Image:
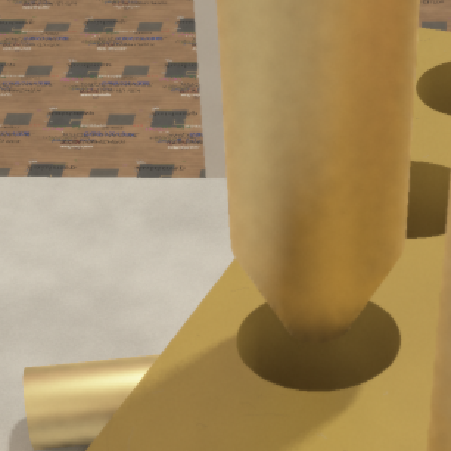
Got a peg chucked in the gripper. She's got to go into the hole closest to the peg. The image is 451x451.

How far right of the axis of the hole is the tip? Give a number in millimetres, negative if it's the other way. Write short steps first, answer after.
Tip at (317, 323), hole at (318, 338)
Gap along the axis ≈ 6.6 mm
Pushed straight in, it lands at (317, 351)
Its miss has a component of 0.6 px left
Scale that way ≈ 5.24 px/mm
Offset = 0.6 / 5.24 = 0.1 mm
=> -0.1

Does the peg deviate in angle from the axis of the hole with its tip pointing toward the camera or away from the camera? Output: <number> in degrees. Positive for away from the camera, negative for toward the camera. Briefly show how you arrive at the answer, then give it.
If it were straight, the peg would be seen about 53° from end-on
It's seen about 53° from end-on
Its top leans 53 - 53 = 0°
=> 0

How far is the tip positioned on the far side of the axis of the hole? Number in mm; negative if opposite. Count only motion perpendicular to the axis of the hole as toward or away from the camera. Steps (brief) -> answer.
Tip at (317, 323), hole at (318, 338)
Gap along the axis ≈ 6.6 mm
Pushed straight in, it lands at (317, 351)
Its miss has a component of 13.4 px toward the camera
Scale that way ≈ 3.24 px/mm
Offset = 13.4 / 3.24 = 4.1 mm
=> -4.1
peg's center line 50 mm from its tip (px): (317, 66)
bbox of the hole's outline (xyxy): [236, 290, 400, 391]
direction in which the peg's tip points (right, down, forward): [0.04, 0.69, 0.72]
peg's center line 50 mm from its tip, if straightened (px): (317, 65)
